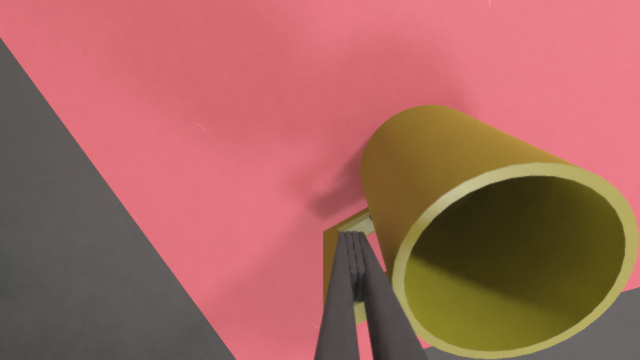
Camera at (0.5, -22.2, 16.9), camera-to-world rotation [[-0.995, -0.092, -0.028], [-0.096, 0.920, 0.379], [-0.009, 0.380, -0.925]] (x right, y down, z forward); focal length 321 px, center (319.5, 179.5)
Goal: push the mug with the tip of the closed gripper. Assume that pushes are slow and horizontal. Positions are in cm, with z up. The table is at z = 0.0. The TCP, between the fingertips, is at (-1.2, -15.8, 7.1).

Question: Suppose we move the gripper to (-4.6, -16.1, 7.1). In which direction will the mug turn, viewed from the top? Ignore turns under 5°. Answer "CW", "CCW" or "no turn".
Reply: no turn
